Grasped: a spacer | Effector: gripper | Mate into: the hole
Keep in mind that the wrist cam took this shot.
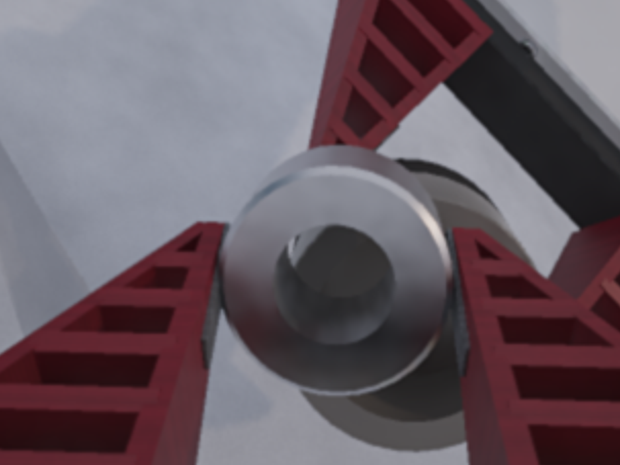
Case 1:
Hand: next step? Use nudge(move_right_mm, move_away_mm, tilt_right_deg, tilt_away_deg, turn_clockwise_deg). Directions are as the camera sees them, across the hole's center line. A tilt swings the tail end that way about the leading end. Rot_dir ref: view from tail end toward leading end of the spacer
nudge(11.3, 17.2, 2, 2, 0)
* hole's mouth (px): [414, 327]
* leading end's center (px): [340, 245]
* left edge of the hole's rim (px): [314, 336]
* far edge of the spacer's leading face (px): [350, 344]
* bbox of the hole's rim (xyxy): [313, 229, 515, 422]
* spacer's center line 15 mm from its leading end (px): [335, 275]
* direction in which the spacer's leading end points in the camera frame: [0.07, -0.09, 0.99]
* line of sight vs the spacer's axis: 17°
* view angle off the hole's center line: 25°
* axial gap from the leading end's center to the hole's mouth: 3.2 mm
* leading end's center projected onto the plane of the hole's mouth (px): [340, 239]
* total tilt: 3°
